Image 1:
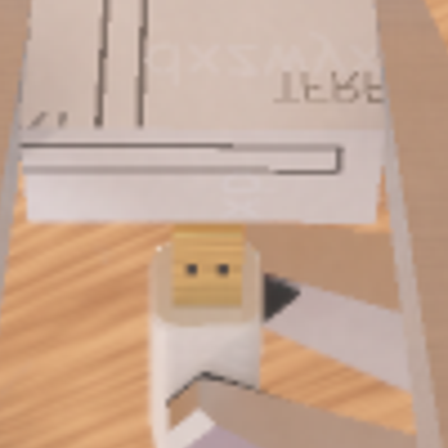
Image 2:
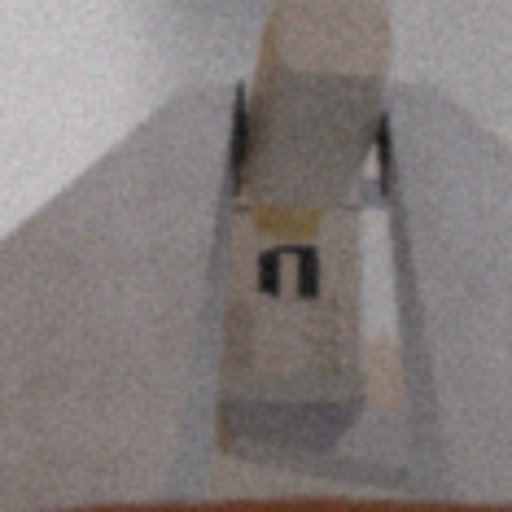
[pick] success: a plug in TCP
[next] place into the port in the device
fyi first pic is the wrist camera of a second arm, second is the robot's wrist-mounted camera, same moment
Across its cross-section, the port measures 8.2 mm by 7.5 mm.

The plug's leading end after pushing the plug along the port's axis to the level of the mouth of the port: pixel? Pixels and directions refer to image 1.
x=208, y=148
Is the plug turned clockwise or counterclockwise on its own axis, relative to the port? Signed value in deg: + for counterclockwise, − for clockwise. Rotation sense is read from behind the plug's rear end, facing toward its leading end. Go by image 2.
-1
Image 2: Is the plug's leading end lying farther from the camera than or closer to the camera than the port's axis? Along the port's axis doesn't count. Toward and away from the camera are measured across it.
farther
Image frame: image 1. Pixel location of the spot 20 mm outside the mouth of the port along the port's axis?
x=230, y=257
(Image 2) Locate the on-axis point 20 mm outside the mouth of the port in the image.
x=286, y=196
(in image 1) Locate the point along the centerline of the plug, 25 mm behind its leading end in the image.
x=204, y=356
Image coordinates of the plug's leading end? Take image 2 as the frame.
x=284, y=212
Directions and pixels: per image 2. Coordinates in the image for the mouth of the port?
x=288, y=272
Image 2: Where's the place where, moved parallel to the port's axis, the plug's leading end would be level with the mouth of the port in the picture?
x=285, y=254
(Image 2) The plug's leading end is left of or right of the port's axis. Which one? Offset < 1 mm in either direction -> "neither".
neither
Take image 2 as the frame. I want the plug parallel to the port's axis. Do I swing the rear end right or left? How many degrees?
left, 8°
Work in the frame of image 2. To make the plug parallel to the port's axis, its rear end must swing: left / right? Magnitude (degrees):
left, 8°
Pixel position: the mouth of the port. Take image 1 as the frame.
x=233, y=151
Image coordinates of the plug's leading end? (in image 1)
x=207, y=209
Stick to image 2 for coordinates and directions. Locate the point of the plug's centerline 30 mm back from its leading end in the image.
x=321, y=76
